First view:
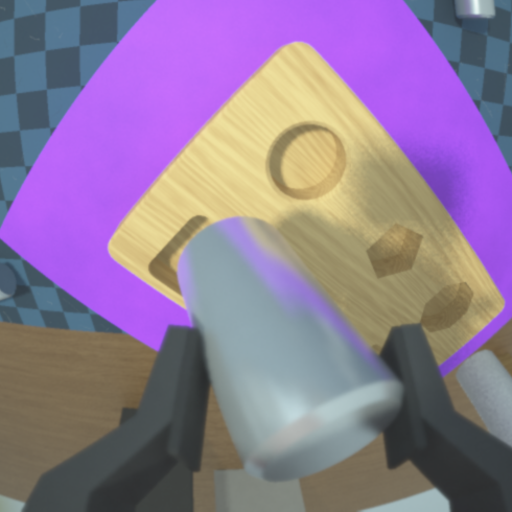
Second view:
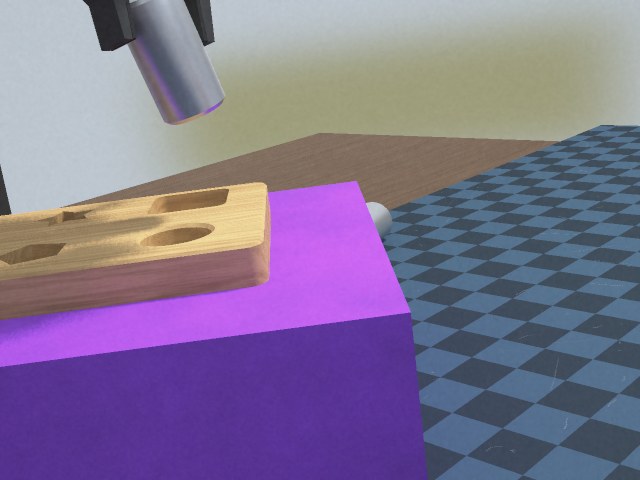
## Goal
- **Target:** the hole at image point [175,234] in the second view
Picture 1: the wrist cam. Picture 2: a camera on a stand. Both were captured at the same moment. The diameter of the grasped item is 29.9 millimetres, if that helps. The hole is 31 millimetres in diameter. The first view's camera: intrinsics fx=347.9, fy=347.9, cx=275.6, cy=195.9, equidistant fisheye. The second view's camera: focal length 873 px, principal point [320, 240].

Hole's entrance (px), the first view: [309, 164]
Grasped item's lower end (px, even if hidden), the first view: [231, 262]
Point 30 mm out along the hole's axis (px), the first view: [331, 192]
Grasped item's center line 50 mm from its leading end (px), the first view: [322, 424]
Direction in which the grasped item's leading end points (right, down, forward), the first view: [-0.39, -0.43, 0.82]
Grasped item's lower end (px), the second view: [196, 112]
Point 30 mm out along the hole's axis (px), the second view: [163, 165]
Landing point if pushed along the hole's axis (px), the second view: [212, 212]
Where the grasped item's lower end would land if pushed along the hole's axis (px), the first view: [228, 196]
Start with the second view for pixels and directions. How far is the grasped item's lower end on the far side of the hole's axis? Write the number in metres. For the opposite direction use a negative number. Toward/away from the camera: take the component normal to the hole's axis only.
0.0284
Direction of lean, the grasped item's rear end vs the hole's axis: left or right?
Left
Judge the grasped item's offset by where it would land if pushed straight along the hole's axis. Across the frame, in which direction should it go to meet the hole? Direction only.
left
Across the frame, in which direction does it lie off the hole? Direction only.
right
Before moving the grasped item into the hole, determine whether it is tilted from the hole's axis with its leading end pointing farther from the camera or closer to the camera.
Farther
